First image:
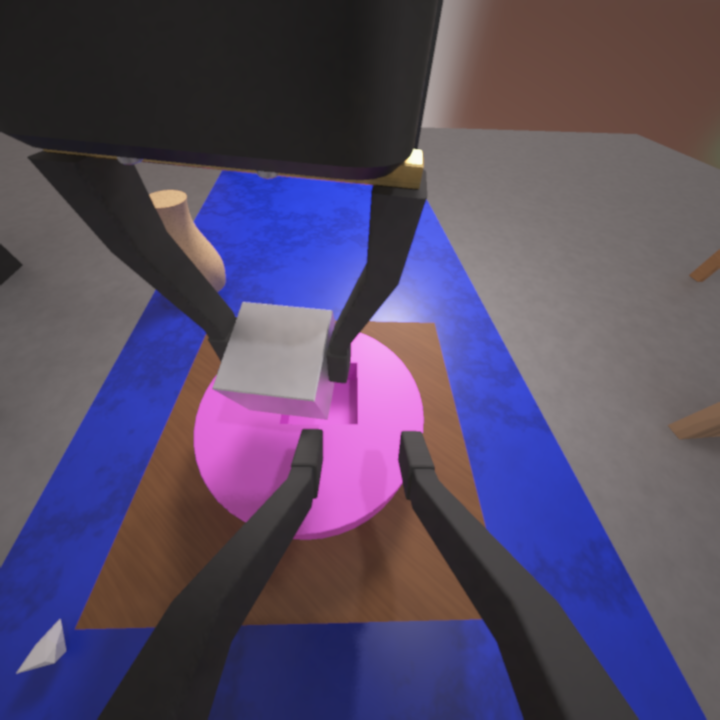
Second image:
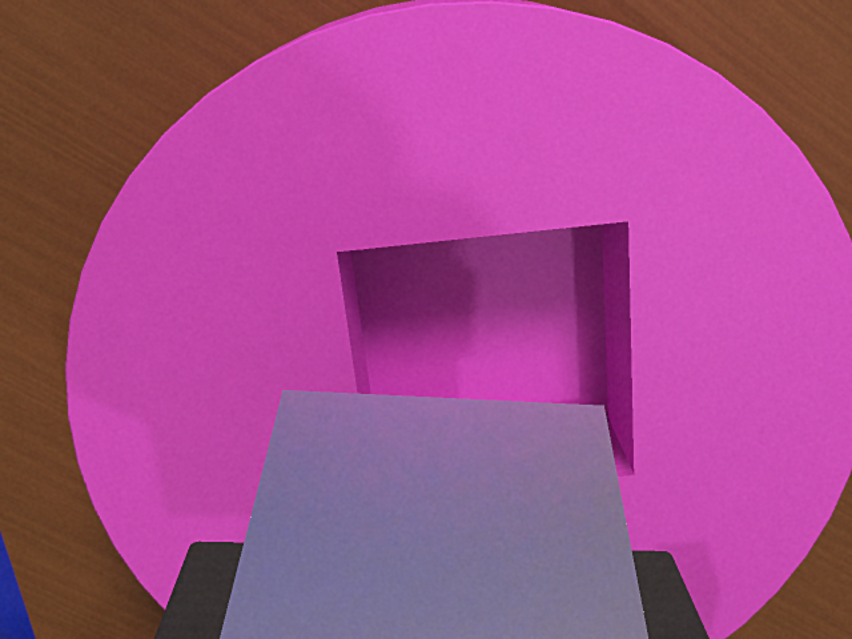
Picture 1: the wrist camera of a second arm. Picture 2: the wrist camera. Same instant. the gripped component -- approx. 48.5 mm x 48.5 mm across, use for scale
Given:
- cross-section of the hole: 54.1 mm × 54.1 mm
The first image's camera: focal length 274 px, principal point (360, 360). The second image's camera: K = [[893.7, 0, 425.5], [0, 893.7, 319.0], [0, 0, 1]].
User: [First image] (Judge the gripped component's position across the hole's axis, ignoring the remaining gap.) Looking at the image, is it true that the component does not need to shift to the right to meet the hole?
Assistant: No
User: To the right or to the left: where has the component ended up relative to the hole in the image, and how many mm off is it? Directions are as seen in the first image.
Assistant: To the left, 14.8 mm
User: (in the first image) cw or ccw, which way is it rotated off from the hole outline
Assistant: cw
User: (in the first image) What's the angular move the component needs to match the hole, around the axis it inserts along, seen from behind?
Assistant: 8 degrees counterclockwise
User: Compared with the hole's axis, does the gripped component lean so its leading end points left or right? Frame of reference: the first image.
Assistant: Right
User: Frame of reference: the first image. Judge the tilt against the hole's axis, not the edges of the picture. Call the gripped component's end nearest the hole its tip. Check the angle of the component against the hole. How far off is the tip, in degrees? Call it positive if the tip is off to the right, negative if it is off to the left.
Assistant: +8°
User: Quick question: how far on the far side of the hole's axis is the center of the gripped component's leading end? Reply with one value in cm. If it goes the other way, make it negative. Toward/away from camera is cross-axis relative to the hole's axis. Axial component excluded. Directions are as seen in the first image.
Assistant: -0.59
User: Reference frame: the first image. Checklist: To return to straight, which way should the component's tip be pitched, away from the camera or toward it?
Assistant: The tip should be pitched 13° toward the camera.
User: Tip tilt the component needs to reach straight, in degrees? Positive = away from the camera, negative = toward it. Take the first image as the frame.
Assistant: -13°
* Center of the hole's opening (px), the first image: (321, 390)
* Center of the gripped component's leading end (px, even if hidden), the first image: (297, 377)
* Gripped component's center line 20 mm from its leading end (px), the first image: (288, 366)
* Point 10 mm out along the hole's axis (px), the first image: (320, 383)
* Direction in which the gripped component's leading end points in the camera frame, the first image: [0.03, 0.39, 0.92]
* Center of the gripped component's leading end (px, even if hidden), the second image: (436, 505)
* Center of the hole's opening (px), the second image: (493, 369)
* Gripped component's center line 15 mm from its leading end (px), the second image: (434, 578)
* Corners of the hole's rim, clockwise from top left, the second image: (336, 251), (628, 221), (634, 475), (373, 500)
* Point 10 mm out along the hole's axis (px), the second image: (497, 391)
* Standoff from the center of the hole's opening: 3.12 cm
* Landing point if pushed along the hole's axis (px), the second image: (432, 418)
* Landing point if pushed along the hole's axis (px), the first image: (303, 401)
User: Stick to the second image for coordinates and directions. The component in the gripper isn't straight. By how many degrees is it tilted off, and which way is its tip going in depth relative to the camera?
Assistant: 14°, tip toward the camera
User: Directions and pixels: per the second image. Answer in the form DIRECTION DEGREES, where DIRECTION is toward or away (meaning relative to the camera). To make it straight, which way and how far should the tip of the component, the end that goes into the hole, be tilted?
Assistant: away 14
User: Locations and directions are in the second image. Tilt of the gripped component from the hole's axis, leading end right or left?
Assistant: Right
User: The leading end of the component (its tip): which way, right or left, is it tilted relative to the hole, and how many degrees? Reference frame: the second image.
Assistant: Right, 5°
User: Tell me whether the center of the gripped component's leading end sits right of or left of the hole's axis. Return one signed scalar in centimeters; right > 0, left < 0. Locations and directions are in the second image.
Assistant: -1.31
